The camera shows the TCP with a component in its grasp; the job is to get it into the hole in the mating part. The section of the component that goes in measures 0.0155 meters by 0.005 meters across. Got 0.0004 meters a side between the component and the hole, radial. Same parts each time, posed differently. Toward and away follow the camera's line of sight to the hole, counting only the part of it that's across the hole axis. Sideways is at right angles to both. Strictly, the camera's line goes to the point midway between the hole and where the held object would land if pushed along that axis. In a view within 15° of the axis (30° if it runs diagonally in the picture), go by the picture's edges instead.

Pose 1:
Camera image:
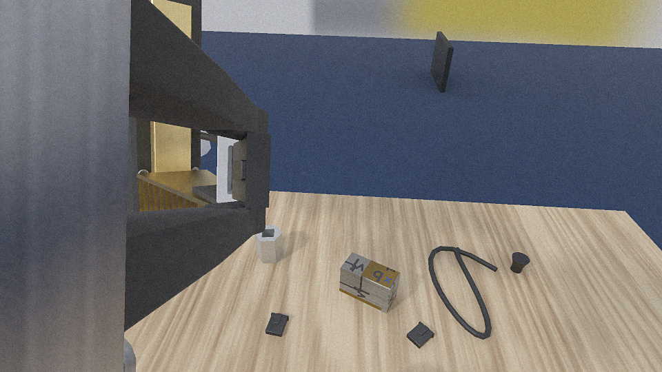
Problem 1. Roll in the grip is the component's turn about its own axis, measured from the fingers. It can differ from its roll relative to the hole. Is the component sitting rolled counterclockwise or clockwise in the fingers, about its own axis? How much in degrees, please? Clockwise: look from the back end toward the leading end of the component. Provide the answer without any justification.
0.0°

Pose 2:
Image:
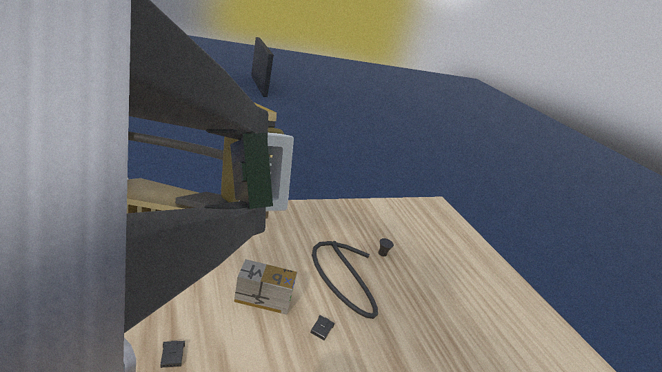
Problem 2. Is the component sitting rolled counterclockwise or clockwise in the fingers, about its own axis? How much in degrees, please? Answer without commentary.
Counterclockwise, 6.7°

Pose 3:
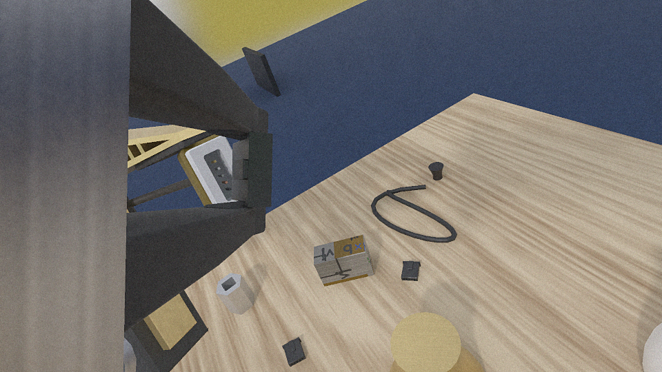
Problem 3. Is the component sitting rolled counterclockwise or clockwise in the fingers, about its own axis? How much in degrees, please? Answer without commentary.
0.0°

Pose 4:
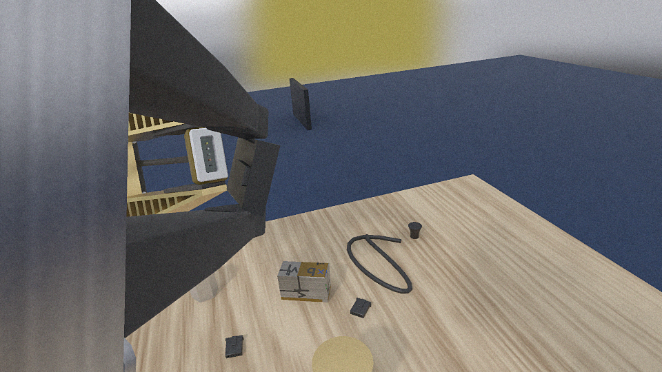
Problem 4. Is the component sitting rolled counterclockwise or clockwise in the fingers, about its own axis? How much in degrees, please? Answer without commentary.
Clockwise, 8.7°

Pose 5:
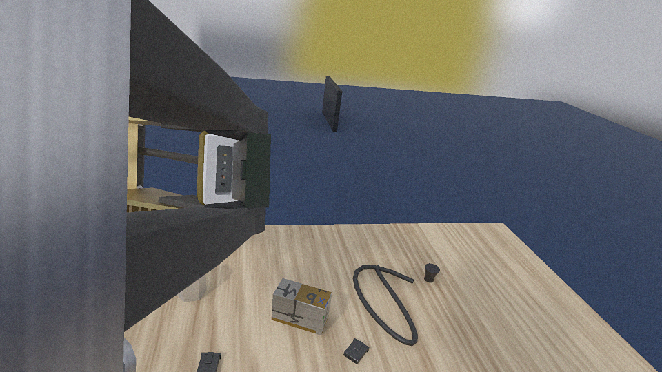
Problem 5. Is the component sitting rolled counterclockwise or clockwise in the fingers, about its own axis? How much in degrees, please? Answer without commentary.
0.0°

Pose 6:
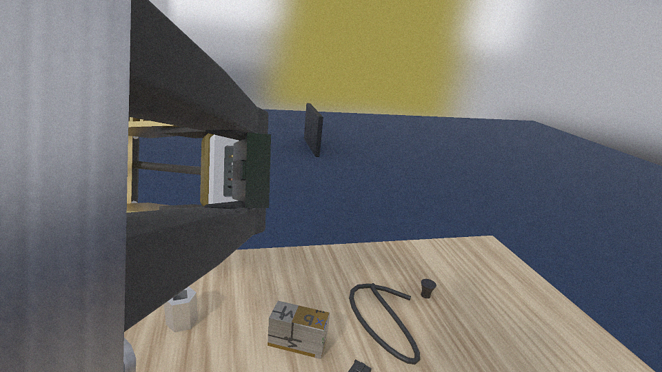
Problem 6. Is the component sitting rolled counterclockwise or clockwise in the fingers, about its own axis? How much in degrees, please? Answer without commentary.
0.0°
